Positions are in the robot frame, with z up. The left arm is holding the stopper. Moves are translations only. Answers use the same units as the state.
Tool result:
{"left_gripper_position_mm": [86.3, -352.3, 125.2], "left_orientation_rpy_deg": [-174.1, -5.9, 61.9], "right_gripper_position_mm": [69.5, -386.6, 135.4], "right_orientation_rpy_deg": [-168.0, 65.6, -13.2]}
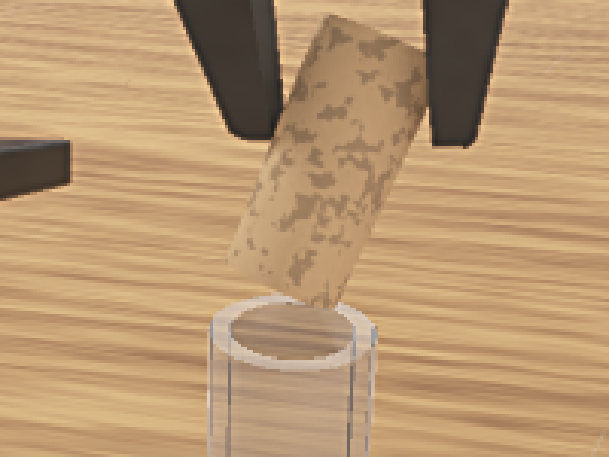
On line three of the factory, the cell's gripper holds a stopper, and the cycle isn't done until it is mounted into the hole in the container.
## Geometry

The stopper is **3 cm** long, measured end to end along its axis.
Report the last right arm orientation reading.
[-168.0, 65.6, -13.2]

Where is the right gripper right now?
[69.5, -386.6, 135.4]
